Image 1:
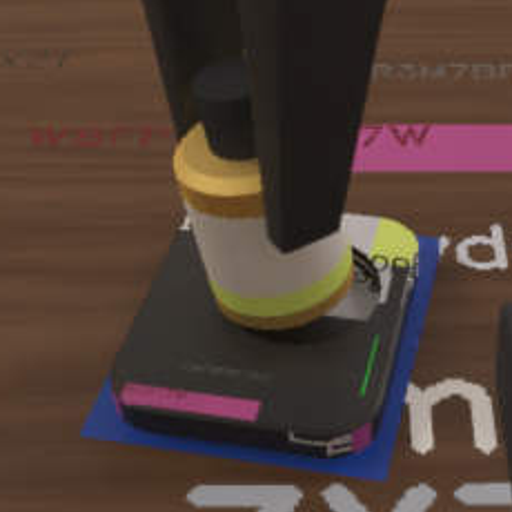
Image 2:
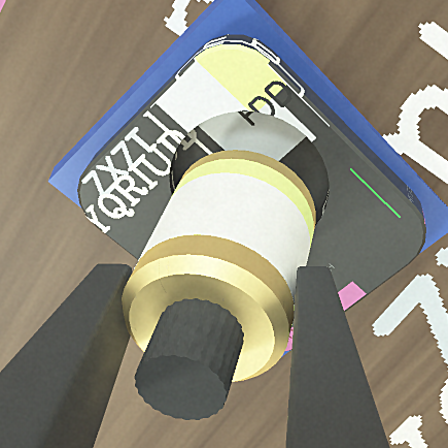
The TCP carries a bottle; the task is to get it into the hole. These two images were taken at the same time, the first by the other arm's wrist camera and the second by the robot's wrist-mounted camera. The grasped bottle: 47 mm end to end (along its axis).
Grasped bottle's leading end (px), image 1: (286, 287)
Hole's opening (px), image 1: (302, 287)
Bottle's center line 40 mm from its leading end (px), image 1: (241, 115)
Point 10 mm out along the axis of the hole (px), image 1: (299, 249)
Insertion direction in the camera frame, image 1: [0.01, 0.74, 0.67]
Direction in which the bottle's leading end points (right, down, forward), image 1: [0.14, 0.75, 0.64]
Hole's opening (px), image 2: (249, 186)
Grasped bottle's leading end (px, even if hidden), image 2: (247, 206)
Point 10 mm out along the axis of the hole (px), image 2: (243, 211)
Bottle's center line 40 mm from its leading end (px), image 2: (193, 353)
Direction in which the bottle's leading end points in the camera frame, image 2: [0.12, -0.59, 0.80]
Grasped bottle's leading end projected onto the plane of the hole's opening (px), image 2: (248, 201)
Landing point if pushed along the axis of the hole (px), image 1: (287, 293)
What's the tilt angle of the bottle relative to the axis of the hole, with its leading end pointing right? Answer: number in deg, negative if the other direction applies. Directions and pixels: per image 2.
4
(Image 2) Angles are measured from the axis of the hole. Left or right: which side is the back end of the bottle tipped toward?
Left
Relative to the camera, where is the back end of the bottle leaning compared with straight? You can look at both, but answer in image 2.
Away from the camera
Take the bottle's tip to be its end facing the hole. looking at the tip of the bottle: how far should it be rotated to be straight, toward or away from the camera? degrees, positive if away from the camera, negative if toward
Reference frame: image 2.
+7°
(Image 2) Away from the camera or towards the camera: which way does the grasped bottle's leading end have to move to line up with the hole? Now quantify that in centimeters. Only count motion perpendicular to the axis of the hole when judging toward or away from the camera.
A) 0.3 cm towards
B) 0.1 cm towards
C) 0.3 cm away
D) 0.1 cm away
A
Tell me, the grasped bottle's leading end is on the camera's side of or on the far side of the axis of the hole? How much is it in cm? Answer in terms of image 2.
Far side, 0.3 cm
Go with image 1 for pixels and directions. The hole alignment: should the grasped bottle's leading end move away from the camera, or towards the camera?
Away
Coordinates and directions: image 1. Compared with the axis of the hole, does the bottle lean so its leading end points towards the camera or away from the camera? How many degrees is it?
Towards, 2°
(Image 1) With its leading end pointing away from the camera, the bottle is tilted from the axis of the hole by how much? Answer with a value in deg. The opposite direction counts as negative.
-2
